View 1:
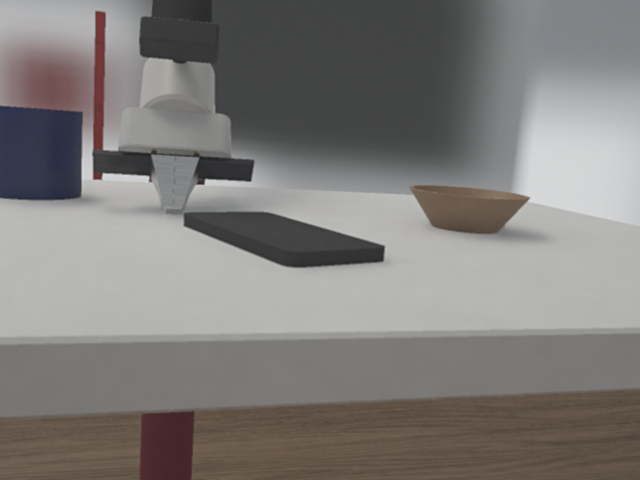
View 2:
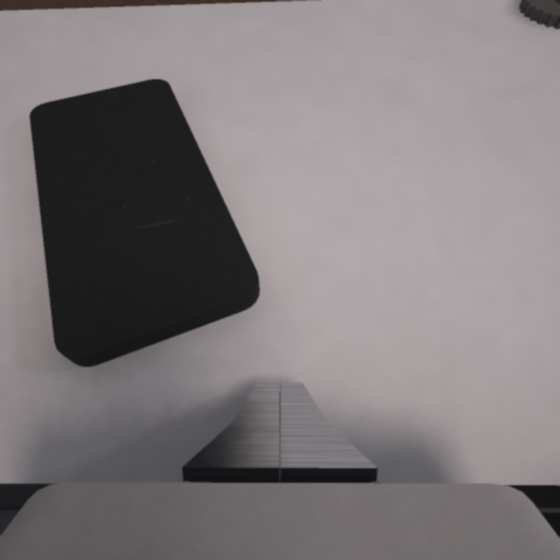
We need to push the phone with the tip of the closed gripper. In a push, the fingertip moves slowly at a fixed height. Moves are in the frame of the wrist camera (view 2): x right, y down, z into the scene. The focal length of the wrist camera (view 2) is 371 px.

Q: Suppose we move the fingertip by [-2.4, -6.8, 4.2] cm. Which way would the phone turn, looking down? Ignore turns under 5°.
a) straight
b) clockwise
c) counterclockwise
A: c

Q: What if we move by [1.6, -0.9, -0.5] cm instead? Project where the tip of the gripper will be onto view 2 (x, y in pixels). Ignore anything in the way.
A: [332, 369]
